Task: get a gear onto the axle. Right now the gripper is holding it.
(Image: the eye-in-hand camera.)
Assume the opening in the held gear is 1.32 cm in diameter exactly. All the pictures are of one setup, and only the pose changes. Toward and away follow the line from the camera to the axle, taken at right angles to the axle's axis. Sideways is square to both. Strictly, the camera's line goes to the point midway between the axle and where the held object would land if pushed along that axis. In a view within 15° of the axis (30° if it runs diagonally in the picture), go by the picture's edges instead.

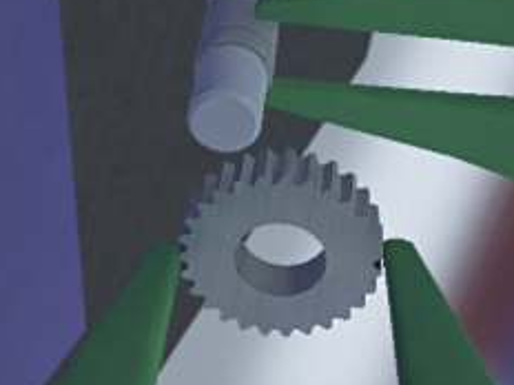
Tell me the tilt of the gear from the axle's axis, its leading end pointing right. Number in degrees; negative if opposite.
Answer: 2
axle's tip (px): (223, 124)
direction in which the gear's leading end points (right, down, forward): [0.02, -0.51, 0.86]

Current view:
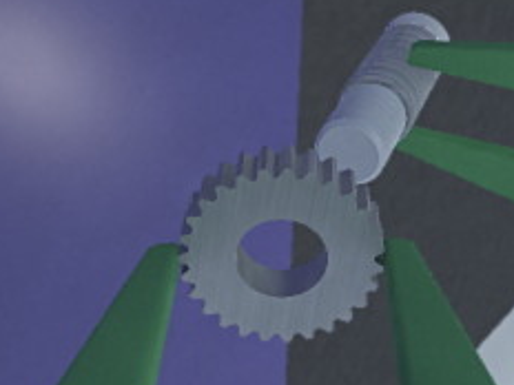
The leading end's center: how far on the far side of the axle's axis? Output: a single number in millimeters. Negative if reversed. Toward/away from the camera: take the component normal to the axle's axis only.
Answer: -0.2
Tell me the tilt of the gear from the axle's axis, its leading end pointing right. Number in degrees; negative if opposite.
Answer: -16
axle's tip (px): (348, 154)
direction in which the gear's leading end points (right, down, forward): [-0.03, -0.42, 0.91]

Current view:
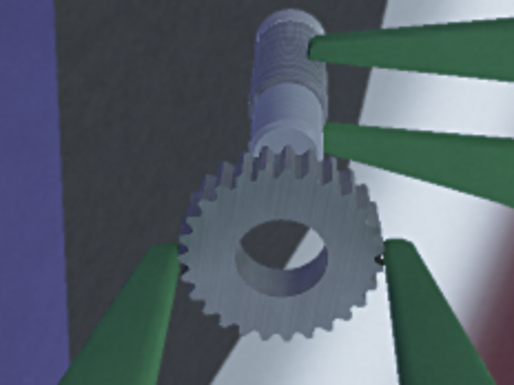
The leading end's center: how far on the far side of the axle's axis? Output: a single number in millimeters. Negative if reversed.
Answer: 0.0
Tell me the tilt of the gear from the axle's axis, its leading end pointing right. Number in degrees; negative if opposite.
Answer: 0
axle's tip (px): (286, 156)
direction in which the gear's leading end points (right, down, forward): [-0.04, -0.43, 0.90]

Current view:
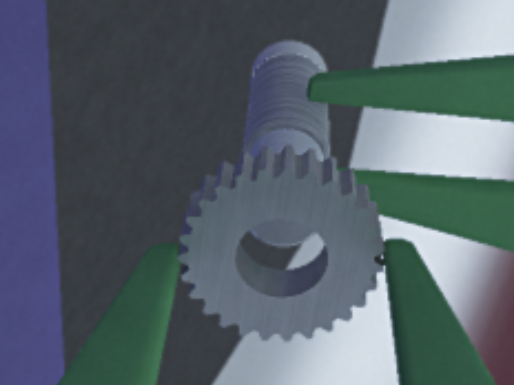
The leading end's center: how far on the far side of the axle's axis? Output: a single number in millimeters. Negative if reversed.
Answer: -0.1
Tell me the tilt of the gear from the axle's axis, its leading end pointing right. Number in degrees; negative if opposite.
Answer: 0
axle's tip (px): (283, 214)
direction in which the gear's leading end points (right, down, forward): [-0.03, -0.42, 0.91]

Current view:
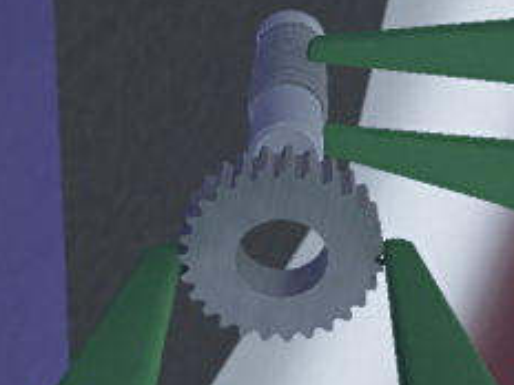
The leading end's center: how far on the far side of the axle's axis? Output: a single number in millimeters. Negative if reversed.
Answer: 0.1
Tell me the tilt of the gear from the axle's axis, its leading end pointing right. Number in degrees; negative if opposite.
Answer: 0
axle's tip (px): (285, 157)
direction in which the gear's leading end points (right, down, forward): [-0.04, -0.42, 0.91]

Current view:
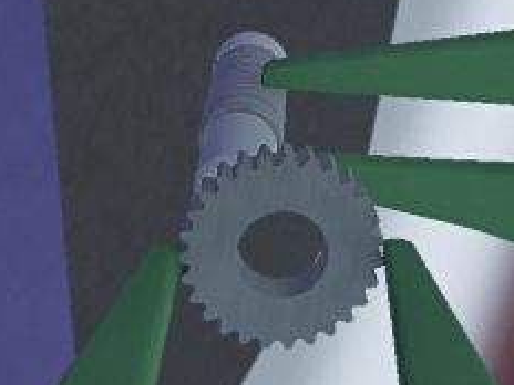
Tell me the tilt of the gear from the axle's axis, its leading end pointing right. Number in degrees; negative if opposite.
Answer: -3
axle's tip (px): (233, 192)
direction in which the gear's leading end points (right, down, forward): [-0.11, -0.23, 0.97]

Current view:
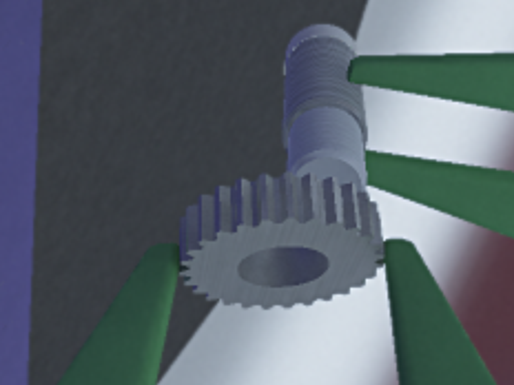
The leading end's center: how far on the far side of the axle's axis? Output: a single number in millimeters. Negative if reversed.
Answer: -0.6
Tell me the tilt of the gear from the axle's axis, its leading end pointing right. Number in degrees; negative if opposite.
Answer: -4
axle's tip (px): (327, 188)
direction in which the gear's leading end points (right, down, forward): [-0.10, -0.82, 0.57]

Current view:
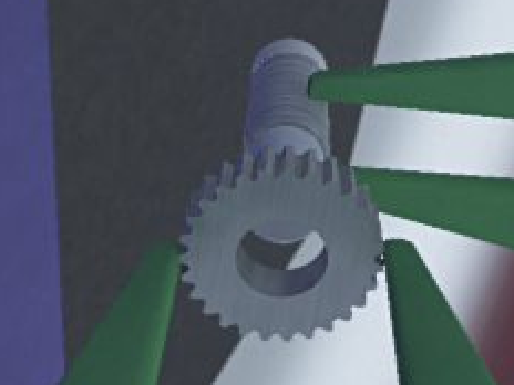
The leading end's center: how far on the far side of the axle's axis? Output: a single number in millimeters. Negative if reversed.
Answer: 0.0
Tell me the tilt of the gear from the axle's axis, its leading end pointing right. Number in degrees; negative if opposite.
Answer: 0
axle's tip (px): (283, 211)
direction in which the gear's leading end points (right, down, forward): [-0.03, -0.42, 0.91]
